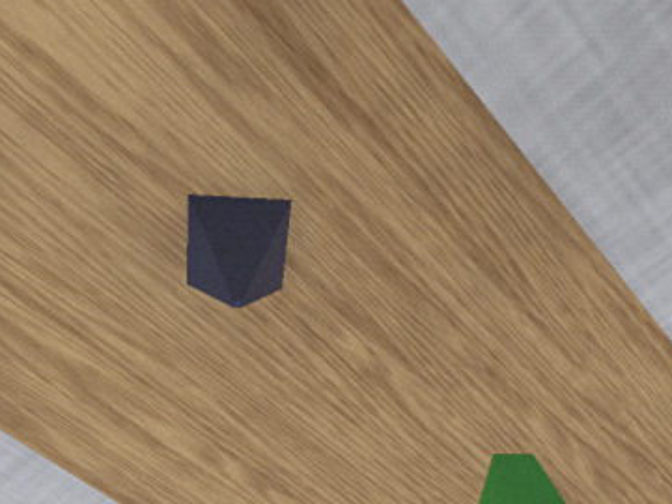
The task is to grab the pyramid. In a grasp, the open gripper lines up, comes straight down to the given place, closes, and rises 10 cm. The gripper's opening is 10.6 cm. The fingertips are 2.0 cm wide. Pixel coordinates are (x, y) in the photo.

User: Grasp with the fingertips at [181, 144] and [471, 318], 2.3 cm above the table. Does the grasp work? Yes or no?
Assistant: No
